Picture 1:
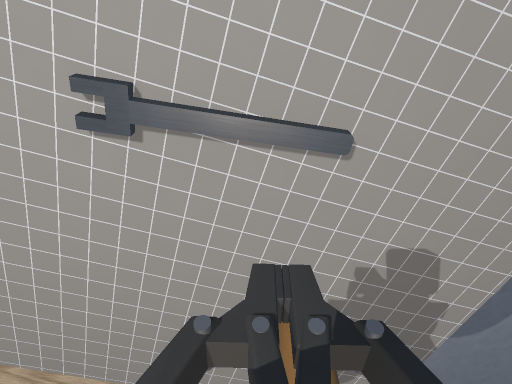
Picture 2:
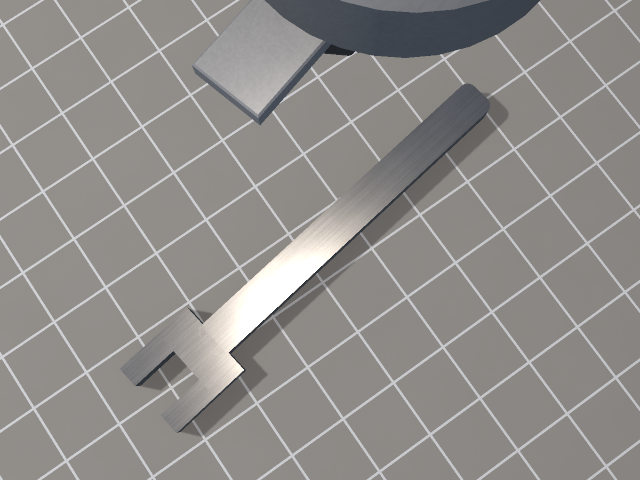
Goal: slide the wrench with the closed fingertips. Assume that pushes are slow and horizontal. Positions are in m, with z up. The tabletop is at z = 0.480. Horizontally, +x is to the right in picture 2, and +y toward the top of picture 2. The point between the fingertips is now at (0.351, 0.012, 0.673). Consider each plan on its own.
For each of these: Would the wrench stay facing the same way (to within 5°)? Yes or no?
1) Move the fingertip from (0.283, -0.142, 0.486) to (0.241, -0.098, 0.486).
No
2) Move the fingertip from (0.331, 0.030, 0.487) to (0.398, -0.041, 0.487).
No
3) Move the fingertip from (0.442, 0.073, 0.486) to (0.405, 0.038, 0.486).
Yes
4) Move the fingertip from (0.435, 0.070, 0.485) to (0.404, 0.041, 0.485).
Yes
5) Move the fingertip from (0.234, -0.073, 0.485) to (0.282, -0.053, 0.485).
Yes
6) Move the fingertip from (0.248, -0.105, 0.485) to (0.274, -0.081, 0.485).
Yes
